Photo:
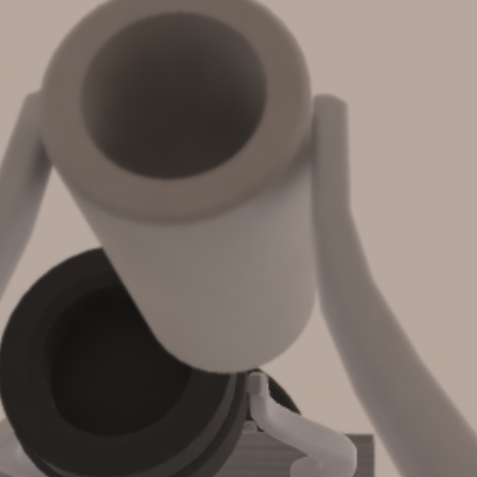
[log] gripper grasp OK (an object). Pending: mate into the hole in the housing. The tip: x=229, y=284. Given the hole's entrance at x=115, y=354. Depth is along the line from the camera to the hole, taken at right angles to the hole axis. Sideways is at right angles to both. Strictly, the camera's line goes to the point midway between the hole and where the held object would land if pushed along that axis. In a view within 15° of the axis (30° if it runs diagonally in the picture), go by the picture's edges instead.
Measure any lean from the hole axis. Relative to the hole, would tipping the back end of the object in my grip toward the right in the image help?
Yes

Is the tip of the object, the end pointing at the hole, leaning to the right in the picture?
Yes

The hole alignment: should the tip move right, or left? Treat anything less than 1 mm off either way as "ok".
left

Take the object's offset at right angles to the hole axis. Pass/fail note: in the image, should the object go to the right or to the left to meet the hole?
To the left

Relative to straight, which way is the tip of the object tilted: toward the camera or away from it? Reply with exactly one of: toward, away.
away

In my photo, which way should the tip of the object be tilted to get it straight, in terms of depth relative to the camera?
Toward the camera
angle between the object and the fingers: 63°
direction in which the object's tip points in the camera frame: [0.02, 0.44, 0.90]
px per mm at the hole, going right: 5.8
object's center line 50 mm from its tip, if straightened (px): x=200, y=133
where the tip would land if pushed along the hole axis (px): x=240, y=345
